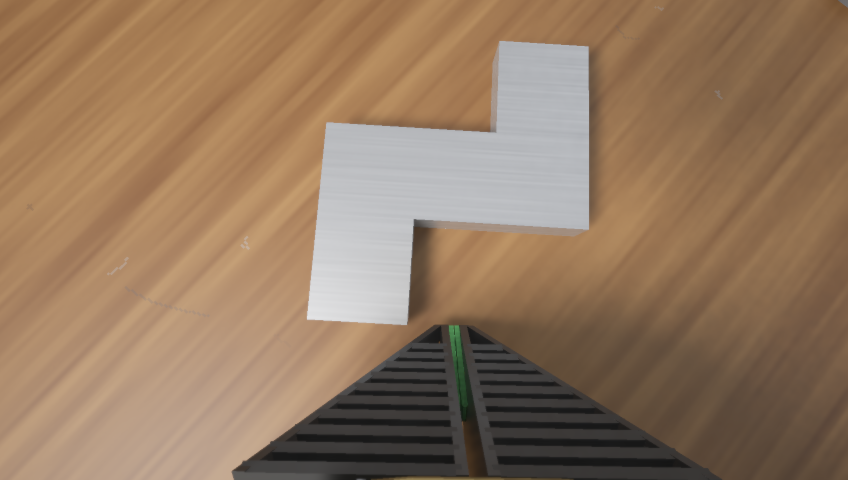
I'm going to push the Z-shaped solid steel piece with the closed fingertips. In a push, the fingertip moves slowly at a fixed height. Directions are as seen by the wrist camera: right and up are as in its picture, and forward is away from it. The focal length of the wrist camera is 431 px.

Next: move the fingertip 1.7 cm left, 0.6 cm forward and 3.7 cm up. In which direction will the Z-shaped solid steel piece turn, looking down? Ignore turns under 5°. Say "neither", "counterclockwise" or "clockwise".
clockwise
